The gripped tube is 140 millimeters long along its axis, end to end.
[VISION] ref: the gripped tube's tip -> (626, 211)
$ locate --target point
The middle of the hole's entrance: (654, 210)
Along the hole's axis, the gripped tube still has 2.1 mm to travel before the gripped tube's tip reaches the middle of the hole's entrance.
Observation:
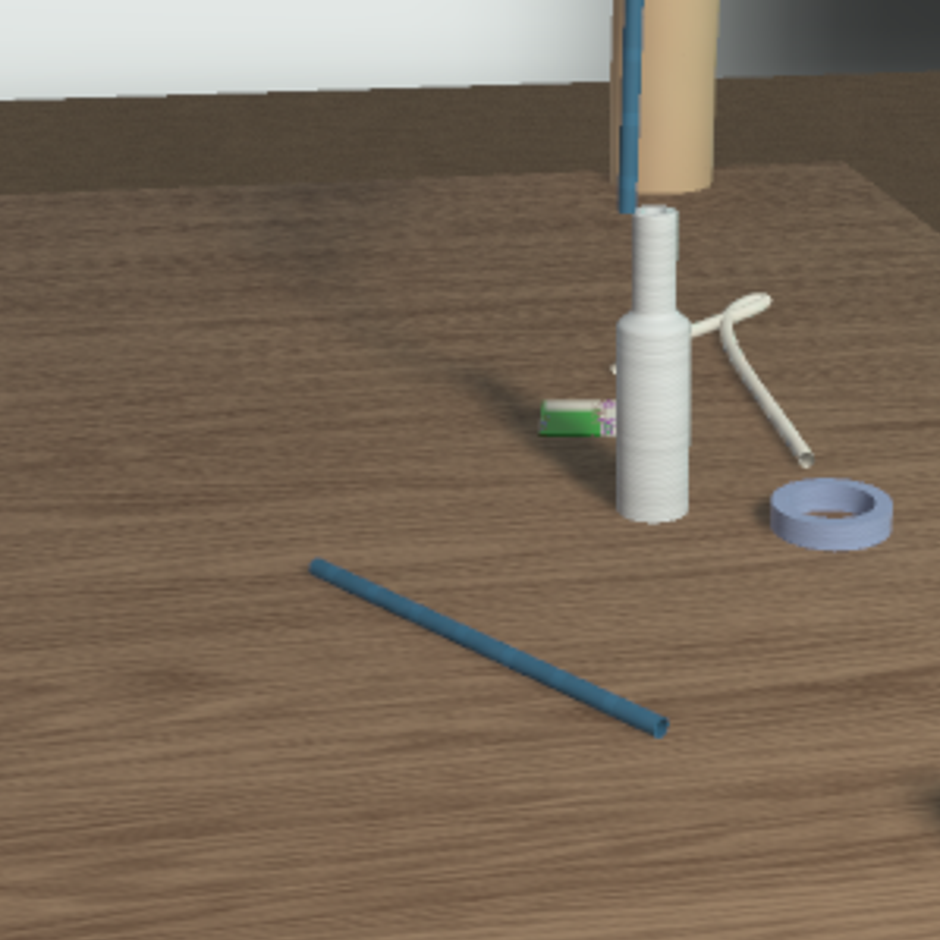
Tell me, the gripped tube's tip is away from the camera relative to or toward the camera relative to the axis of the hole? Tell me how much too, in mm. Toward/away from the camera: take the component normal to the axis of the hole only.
Hard to tell from this view: somewhere between 14.0 mm toward and 2.0 mm away. I'd look again from closer, or from another side.

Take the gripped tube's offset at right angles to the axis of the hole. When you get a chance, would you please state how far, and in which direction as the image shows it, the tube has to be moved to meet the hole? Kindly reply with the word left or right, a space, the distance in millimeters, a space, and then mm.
right 8.4 mm

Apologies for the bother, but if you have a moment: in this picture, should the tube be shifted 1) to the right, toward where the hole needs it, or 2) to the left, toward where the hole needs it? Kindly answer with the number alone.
1
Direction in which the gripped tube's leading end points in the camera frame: [-0.04, 0.92, 0.39]
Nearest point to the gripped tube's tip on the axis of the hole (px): (654, 204)
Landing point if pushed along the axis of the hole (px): (626, 218)
